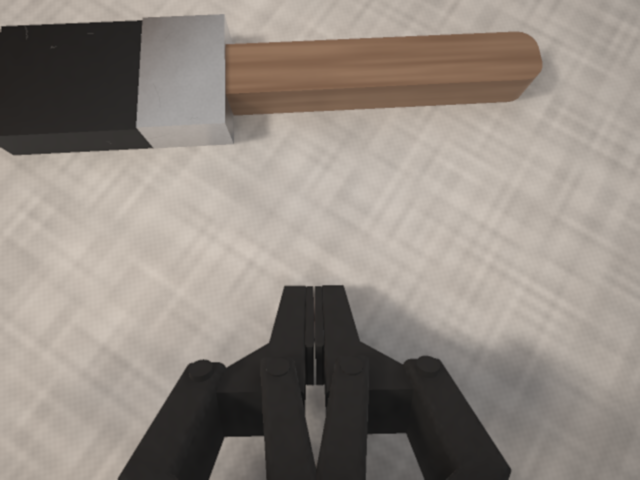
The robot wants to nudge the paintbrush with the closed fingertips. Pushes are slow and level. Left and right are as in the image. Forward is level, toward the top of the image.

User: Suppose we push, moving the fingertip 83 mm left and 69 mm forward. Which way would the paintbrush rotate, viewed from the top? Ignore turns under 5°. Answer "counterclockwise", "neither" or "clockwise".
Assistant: clockwise

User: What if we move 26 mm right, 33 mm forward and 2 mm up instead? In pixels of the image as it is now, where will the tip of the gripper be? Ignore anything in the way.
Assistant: (400, 193)
